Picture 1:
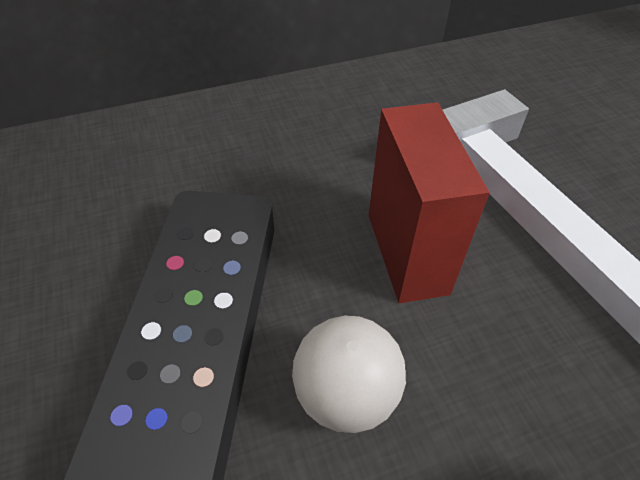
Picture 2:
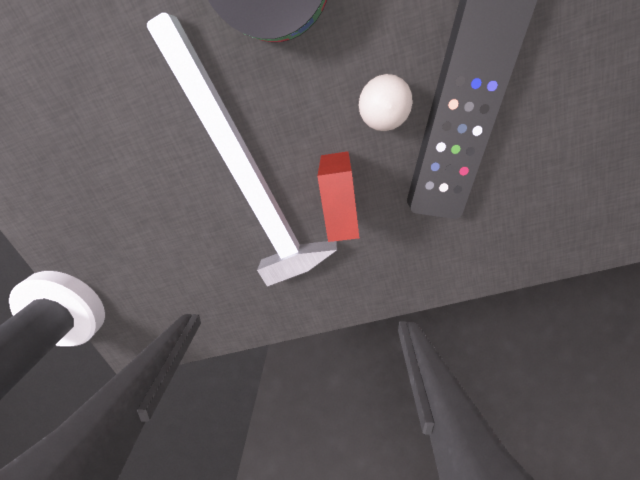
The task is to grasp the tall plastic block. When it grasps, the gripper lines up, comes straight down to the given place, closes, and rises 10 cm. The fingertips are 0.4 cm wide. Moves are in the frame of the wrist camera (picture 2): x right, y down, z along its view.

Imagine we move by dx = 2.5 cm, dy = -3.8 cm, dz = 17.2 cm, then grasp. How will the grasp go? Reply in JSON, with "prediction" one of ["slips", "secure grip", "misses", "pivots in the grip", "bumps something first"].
{"prediction": "slips"}
